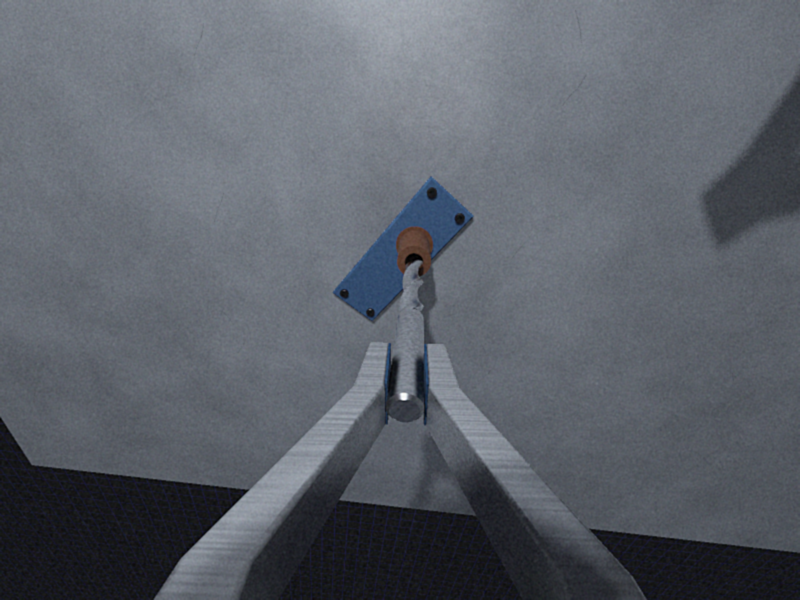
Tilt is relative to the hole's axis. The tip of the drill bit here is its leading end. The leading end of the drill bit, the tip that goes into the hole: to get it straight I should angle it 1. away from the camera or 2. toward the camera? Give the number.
2

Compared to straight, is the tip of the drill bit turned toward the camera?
No
